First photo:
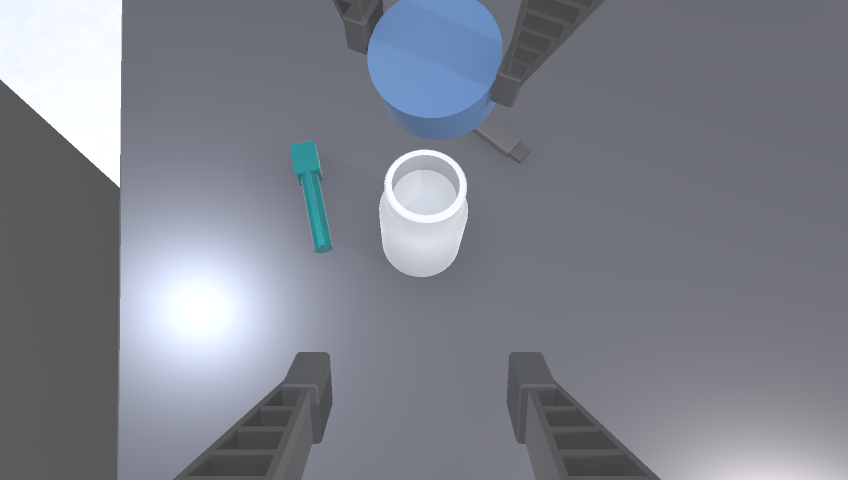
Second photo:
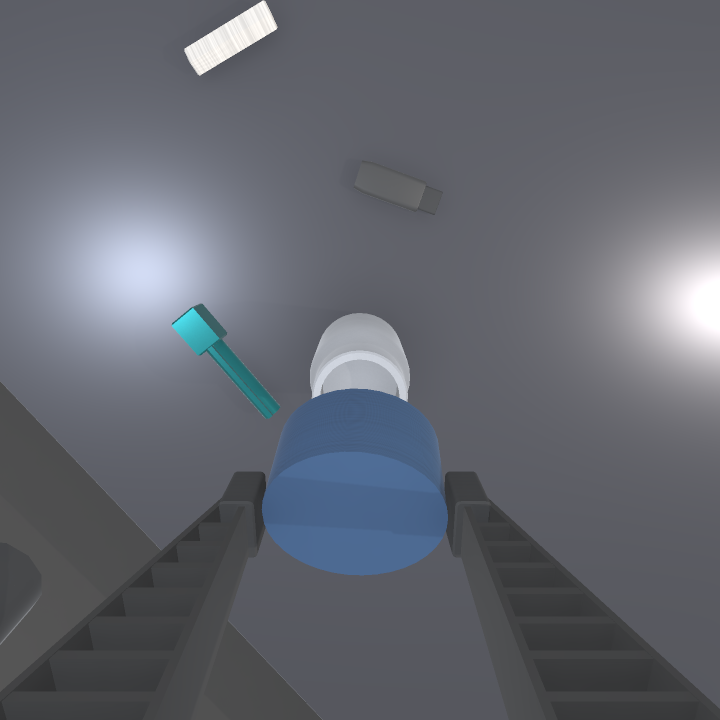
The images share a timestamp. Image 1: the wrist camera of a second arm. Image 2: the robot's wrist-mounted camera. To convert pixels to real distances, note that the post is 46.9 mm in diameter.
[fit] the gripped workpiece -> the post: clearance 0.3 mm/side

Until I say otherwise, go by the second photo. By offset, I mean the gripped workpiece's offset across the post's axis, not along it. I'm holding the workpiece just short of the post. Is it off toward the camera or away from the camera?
It's off toward the camera.
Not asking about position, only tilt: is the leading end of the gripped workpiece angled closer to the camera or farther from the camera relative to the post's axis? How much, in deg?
closer, 18°
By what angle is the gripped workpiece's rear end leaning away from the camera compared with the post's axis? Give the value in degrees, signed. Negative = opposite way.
18
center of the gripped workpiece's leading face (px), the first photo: [440, 82]
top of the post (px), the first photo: [425, 184]
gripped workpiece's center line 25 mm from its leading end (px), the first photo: [434, 54]
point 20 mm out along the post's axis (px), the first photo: [427, 166]
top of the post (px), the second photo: [359, 397]
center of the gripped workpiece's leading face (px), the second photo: [358, 452]
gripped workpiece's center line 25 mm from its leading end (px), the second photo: [354, 514]
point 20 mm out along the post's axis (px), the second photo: [359, 412]
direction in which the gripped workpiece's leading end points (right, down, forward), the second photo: [0.05, -0.55, 0.84]
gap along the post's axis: 76.7 mm
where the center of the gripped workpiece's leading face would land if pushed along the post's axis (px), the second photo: [359, 380]
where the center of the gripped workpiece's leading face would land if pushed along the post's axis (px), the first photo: [431, 171]
